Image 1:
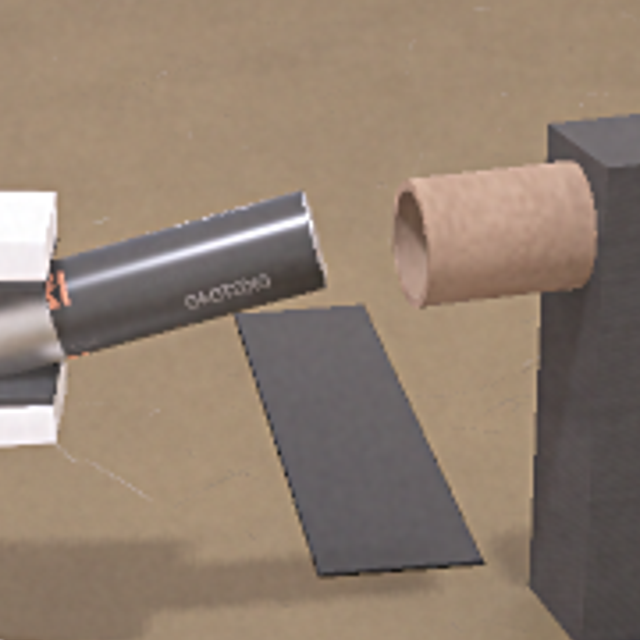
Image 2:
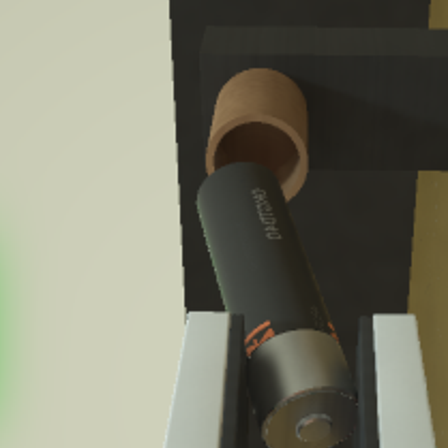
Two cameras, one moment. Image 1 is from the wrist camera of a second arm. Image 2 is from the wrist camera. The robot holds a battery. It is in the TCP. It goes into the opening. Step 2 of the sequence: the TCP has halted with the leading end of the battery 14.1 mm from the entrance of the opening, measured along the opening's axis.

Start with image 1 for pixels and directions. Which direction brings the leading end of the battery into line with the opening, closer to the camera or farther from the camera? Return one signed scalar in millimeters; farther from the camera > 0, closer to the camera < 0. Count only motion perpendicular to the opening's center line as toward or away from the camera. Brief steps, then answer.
Image 1: tip at (316, 238), opening at (410, 244)
Image 2: tip at (238, 196), opening at (256, 163)
Let g be the gap along the axis, d the offset away from image 1's camera, and s the offset downward in image 1
s ≈ -2.3 mm
In image 1 it looks 13.2 mm out along the axis: 0.96 g + 0.29 d = 13.2
In image 2 it looks 5.6 mm out along the axis: 0.39 g + 0.84 d - 0.38 s = 5.6
Solving: g = 14.0 mm, d = -0.9 mm
Answer: +0.9
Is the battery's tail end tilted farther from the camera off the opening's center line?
Yes
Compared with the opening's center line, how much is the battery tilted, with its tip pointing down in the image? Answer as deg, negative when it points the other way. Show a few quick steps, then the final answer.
Tip at (316, 238)
30 mm back along its center line: (115, 294)
If it were straight, that would be at (110, 262)
The difference has a component of 32.5 px down in the image
At about 7.12 px/mm, that's 32.5 / 7.12 = 4.6 mm
Its tail end leans asin(4.6 / 30) = 9° that way, so its tip points up in the image
Answer: -9
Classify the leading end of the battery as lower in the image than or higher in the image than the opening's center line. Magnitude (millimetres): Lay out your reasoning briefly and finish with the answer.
Tip at (316, 238), opening at (410, 244)
Gap along the axis ≈ 14.1 mm
Pushed straight in, it lands at (411, 227)
Its miss has a component of 16.5 px up in the image
Scale that way ≈ 7.08 px/mm
Offset = 16.5 / 7.08 = 2.3 mm
Answer: 2.3 mm higher
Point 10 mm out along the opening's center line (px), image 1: (343, 252)
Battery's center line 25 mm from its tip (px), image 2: (271, 298)
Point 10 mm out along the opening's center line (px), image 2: (254, 187)
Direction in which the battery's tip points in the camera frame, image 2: [-0.24, -0.74, 0.63]
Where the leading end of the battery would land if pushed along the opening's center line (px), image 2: (242, 162)
